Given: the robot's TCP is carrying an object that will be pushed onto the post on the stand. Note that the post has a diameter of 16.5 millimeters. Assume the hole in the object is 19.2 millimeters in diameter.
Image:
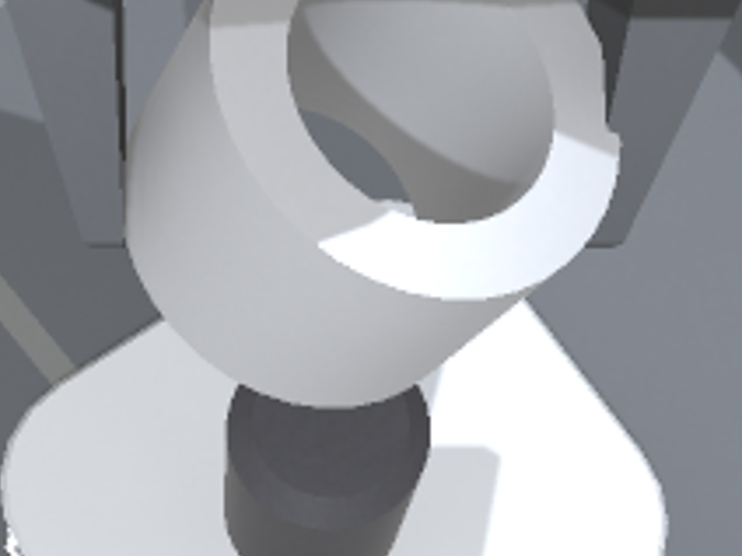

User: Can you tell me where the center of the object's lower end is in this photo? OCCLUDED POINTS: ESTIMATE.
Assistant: (305, 224)

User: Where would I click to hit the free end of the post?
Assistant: (330, 421)

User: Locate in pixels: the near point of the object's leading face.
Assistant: (280, 401)

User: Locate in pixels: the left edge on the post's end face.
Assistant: (252, 410)

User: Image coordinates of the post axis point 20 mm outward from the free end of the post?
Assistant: (352, 316)

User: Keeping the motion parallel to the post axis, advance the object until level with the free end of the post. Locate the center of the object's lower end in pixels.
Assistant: (298, 275)

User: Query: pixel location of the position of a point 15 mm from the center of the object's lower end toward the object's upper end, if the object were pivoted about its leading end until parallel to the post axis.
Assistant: (318, 117)

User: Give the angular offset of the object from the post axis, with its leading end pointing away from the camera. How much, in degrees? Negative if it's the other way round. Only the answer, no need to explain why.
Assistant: -4

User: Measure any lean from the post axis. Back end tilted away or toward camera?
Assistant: away

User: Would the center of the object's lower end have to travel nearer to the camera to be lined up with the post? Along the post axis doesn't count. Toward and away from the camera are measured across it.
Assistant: Yes

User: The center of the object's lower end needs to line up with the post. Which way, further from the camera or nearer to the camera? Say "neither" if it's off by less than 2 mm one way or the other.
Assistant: Nearer

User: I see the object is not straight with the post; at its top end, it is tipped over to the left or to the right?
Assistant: It is tipped to the right.

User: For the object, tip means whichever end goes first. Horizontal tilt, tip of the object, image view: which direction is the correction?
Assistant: Right
